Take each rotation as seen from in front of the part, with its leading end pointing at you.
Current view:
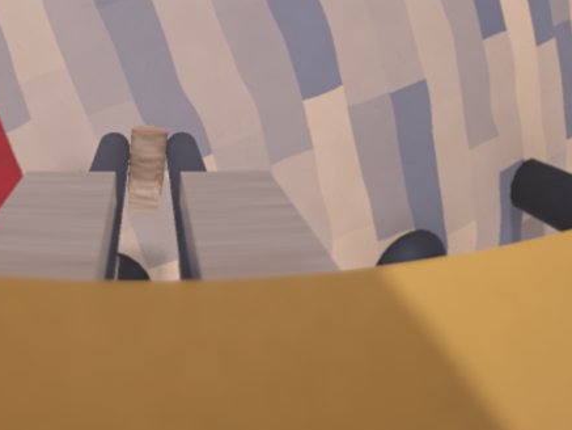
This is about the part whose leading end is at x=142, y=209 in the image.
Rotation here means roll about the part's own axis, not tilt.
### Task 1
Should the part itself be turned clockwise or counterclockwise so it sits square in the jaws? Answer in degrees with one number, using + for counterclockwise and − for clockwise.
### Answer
-4
